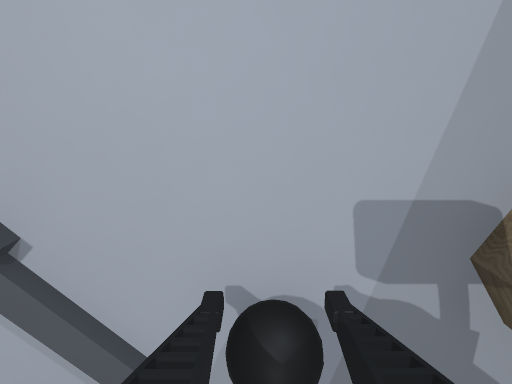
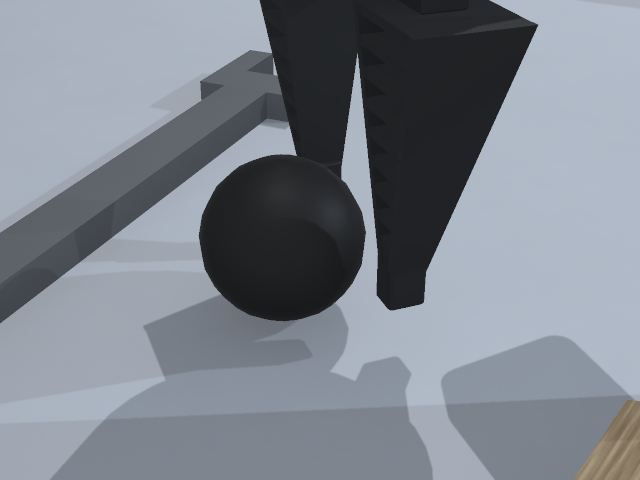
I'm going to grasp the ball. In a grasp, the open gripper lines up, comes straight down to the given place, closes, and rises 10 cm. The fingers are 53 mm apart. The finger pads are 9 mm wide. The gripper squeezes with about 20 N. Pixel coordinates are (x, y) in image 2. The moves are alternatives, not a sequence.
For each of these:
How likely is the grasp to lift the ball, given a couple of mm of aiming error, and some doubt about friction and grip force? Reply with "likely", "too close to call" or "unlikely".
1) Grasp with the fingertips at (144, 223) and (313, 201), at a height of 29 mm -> unlikely
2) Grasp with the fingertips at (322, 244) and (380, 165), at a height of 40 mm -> unlikely
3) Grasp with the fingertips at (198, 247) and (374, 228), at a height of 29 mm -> likely
